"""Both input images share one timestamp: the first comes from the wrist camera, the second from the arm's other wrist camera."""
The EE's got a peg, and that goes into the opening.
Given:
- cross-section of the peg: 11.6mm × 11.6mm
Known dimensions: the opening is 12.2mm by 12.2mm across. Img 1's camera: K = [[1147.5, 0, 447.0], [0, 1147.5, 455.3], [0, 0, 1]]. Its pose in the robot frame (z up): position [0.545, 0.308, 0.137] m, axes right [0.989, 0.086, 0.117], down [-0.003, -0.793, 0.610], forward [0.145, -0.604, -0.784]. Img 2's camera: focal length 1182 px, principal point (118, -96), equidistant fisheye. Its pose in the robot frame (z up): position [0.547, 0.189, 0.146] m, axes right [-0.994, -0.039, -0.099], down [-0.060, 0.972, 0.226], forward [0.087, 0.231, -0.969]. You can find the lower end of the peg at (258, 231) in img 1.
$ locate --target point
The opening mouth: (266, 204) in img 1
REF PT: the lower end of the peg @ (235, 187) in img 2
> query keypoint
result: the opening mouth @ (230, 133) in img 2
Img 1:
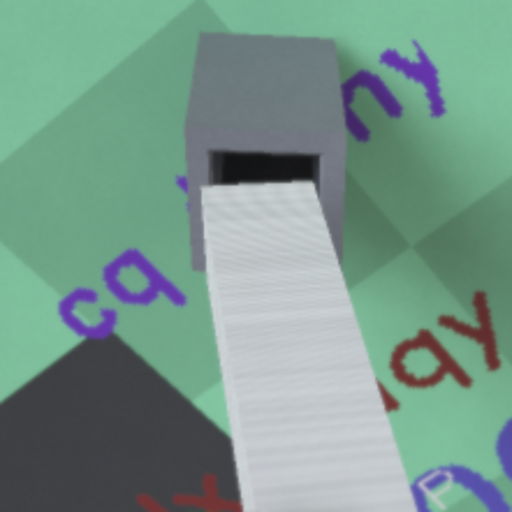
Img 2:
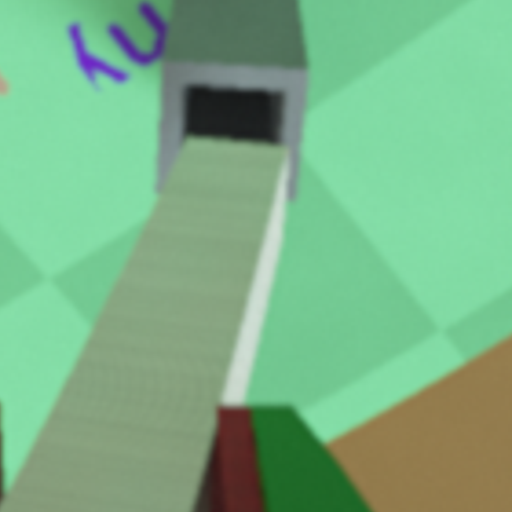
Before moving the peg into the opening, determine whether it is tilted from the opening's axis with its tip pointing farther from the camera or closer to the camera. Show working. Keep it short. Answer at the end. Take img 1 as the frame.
If it were straight, the peg would be seen about 27° from end-on
It's seen about 31° from end-on
Its back end leans 31 - 27 = 4° farther from the camera, so its tip points closer to the camera
Answer: Closer
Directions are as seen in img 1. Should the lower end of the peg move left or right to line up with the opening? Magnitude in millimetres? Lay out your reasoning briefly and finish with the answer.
Tip at (258, 231), opening at (266, 204)
Gap along the axis ≈ 10.8 mm
Pushed straight in, it lands at (259, 188)
Its miss has a component of 7.5 px left
Scale that way ≈ 8.74 px/mm
Offset = 7.5 / 8.74 = 0.9 mm
Answer: Right, 0.9 mm
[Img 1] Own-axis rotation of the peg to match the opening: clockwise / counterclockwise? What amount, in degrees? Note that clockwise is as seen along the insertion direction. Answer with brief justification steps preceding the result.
Across its tip, its midline runs from (203, 234) to (312, 228)
Matched to the opening, that would run from (203, 233) to (312, 229)
So it's rolled about 1° counterclockwise
Answer: Clockwise, 1°
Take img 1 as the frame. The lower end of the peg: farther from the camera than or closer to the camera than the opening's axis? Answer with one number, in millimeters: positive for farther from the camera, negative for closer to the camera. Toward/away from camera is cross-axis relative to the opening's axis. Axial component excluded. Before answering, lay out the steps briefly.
Img 1: tip at (258, 231), opening at (266, 204)
Img 2: tip at (235, 187), opening at (230, 133)
Let g be the gap along the axis, d the offset away from img 1's camera, and s the offset to the right in img 1
s ≈ -0.9 mm
In img 1 it looks 2.8 mm out along the axis: 0.43 g + 0.9 d + 0.01 s = 2.8
In img 2 it looks 6.3 mm out along the axis: 0.41 g - 0.91 d - 0.07 s = 6.3
Solving: g = 10.7 mm, d = -2.0 mm
Answer: -2.0
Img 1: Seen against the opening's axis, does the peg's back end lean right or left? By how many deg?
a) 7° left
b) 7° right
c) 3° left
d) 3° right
b
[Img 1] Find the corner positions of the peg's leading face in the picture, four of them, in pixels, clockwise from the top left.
(200, 184), (312, 179), (312, 273), (207, 280)
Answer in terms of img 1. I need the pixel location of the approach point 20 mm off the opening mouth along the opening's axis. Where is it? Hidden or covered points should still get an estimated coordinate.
(265, 289)
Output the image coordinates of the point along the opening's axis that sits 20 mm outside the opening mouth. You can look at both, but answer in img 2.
(228, 209)
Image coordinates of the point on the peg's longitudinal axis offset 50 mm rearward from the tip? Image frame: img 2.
(148, 431)
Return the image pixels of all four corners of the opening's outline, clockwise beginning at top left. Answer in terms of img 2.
(183, 84), (284, 90), (275, 180), (178, 174)
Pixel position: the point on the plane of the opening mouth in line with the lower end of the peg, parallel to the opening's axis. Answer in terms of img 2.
(235, 148)
